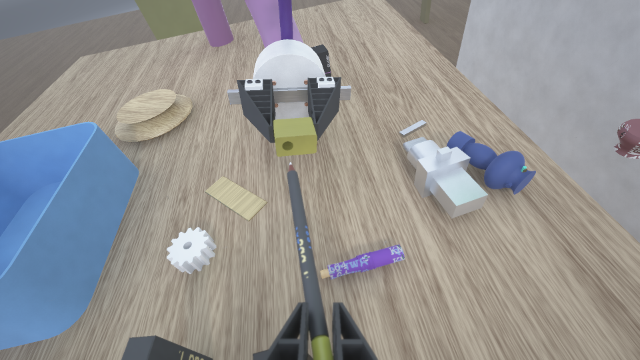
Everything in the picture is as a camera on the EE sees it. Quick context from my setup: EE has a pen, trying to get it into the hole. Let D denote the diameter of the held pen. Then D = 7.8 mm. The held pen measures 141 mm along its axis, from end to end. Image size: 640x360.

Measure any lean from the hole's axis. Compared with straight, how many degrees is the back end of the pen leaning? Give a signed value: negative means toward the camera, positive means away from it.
-3.5°
